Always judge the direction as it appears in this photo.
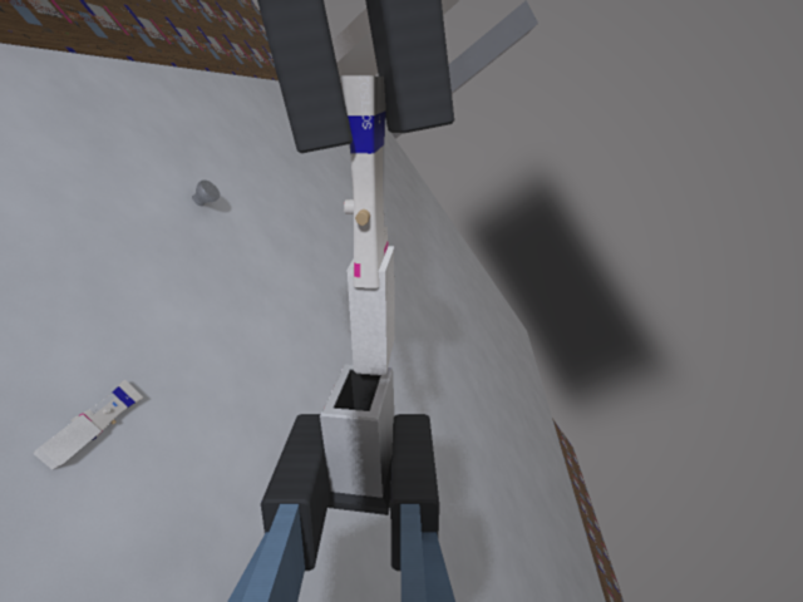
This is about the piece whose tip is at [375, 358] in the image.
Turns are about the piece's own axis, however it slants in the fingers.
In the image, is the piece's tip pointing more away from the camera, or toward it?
Away
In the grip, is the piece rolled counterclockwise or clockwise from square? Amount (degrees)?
Clockwise, 17 degrees
